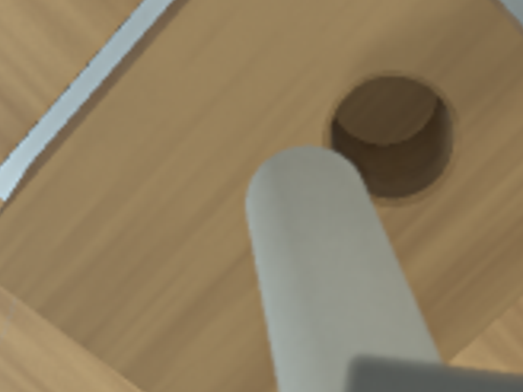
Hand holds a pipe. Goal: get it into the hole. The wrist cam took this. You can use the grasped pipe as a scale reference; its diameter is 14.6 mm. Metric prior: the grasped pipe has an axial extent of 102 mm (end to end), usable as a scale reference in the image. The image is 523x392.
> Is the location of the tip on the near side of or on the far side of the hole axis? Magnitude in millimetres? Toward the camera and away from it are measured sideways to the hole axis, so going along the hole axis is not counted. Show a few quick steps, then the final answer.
Tip at (306, 204), hole at (392, 140)
Gap along the axis ≈ 14.2 mm
Pushed straight in, it lands at (307, 166)
Its miss has a component of 19.9 px to the far side
Scale that way ≈ 7.47 px/mm
Offset = 19.9 / 7.47 = 2.7 mm
Answer: far side, 2.7 mm
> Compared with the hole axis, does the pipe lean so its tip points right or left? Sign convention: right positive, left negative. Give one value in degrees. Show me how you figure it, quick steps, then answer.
Tip at (306, 204)
30 mm back along its center line: (340, 312)
If it were straight, that would be at (305, 310)
The difference has a component of 34.6 px right
At about 10.12 px/mm, that's 34.6 / 10.12 = 3.4 mm
Its rear end leans asin(3.4 / 30) = 7° that way, so its tip points left
Answer: -7
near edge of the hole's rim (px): (388, 77)
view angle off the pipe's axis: 21°
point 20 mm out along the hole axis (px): (402, 193)
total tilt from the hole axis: 7°
